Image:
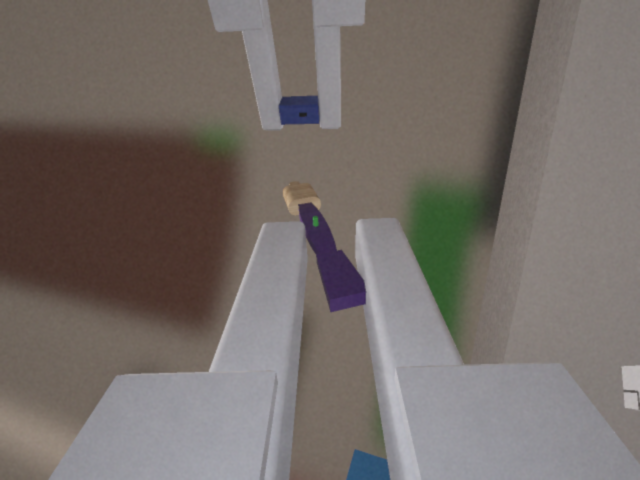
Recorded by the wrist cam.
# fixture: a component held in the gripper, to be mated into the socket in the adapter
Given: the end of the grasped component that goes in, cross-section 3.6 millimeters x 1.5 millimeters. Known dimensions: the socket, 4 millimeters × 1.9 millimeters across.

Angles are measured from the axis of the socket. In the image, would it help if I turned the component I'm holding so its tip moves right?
Yes
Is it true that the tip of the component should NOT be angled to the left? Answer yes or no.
yes
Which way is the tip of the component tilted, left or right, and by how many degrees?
Left, 15 degrees
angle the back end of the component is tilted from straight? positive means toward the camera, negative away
+14°
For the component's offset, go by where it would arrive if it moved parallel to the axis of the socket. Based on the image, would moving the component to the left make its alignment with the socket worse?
No
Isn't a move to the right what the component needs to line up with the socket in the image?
No
